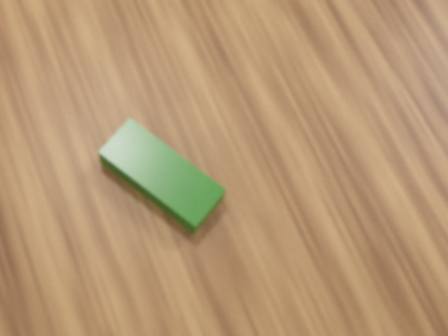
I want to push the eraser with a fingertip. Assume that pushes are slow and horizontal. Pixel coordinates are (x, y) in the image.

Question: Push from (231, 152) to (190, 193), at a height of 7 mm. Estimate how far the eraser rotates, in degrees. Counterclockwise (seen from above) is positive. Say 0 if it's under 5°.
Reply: -34
